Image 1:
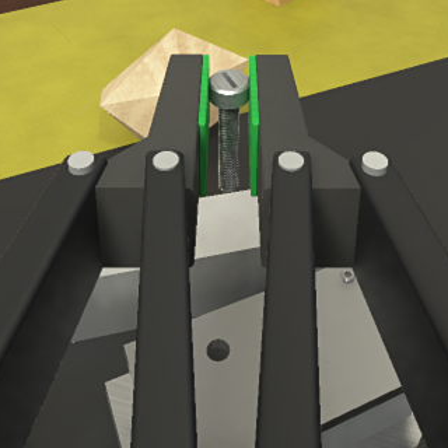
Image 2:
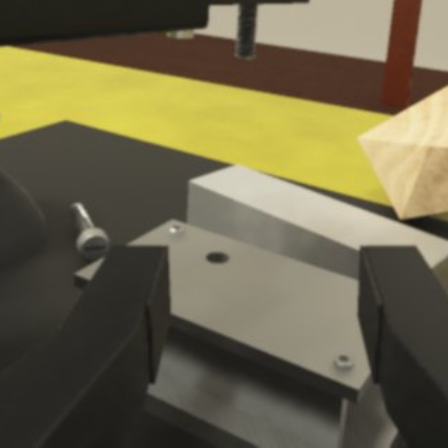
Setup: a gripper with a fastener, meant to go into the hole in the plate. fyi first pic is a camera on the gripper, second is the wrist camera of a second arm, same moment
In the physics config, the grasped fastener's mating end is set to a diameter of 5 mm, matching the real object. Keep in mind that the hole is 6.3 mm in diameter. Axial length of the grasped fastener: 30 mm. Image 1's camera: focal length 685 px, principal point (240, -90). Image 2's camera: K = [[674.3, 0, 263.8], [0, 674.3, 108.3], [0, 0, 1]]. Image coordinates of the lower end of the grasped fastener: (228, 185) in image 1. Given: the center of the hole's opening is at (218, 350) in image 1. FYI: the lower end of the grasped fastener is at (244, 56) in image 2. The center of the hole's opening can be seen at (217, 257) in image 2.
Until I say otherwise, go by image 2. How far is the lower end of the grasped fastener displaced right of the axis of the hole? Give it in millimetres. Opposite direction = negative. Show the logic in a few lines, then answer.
Tip at (244, 56), hole at (217, 257)
Gap along the axis ≈ 52.6 mm
Pushed straight in, it lands at (230, 259)
Its miss has a component of 13.2 px right
Scale that way ≈ 3.93 px/mm
Offset = 13.2 / 3.93 = 3.4 mm
So: 3.4
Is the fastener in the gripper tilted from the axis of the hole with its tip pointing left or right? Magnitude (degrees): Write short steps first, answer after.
Tip at (244, 56)
10 mm back along its center line: (247, 13)
If it were straight, that would be at (247, 13)
The difference has a component of 0.1 px left
At about 4.34 px/mm, that's 0.1 / 4.34 = 0.0 mm
Its top leans asin(0.0 / 10) = 0° that way
So: 0°
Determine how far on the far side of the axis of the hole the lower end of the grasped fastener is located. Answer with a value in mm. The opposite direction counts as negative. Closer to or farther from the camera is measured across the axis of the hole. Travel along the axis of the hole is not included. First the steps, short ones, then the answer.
Image 2: tip at (244, 56), hole at (217, 257)
Image 1: tip at (228, 185), hole at (218, 350)
Let g be the gap along the axis, d the offset away from image 2's camera, and s the offset to the right in image 2
s ≈ 3.4 mm
In image 2 it looks 46.3 mm out along the axis: 0.88 g + 0.47 d - 0.01 s = 46.3
In image 1 it looks 2.4 mm across the axis (right is positive): -0.8 d + 0.6 s = 2.4
Solving: g = 52.9 mm, d = -0.4 mm
So: -0.4
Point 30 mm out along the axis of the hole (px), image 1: (218, 264)
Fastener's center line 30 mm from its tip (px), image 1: (229, 80)
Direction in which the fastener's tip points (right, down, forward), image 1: [-0.01, 0.94, 0.35]
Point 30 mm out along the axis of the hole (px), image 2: (224, 146)
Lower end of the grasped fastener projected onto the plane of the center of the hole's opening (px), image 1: (227, 341)
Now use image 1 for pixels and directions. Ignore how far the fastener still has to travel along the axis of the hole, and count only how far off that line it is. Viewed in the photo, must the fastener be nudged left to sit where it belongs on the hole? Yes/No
Yes
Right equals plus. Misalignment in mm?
2.4 mm
